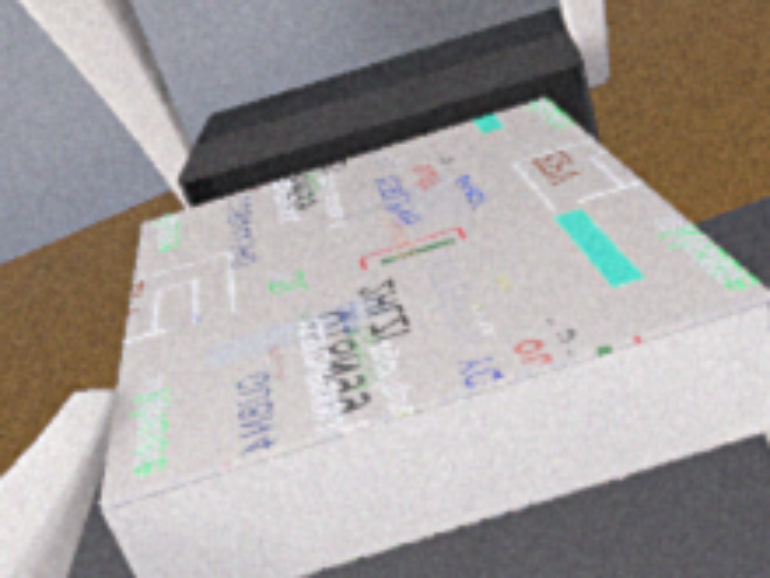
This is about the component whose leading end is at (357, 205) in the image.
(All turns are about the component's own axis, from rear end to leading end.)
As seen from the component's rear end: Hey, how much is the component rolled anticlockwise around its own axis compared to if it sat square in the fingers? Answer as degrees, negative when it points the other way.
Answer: 13
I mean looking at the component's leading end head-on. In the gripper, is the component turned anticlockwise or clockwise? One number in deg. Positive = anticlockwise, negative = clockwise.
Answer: -13
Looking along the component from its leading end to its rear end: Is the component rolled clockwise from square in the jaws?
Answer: yes
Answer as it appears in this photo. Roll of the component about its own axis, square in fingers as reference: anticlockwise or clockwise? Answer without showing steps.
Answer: anticlockwise
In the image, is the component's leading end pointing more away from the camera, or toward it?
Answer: away
